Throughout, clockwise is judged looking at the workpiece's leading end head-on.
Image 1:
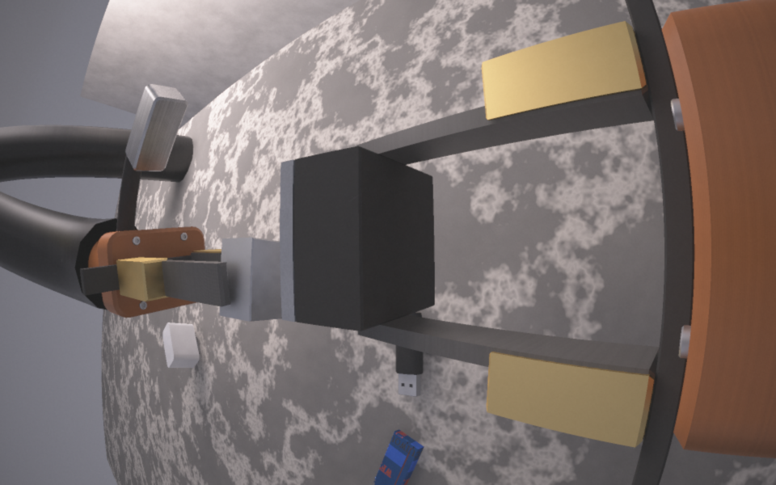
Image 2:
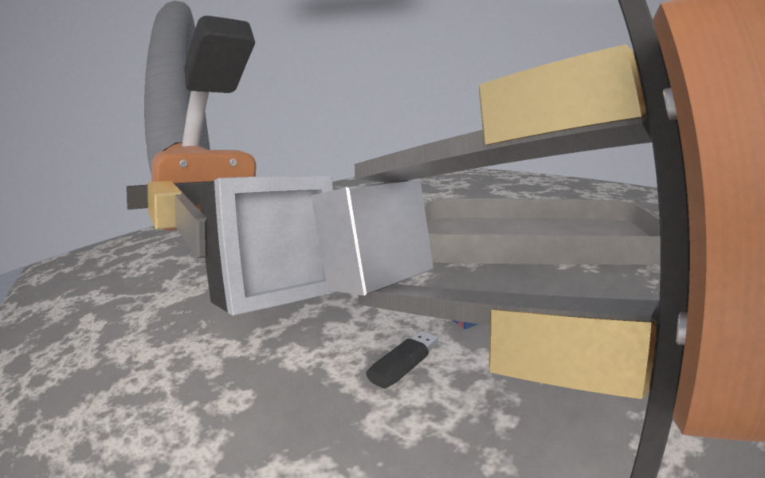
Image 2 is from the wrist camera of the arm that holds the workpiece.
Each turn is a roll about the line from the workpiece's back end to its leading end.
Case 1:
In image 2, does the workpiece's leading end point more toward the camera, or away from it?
away
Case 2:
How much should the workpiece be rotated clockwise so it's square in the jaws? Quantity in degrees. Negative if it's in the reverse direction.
-10
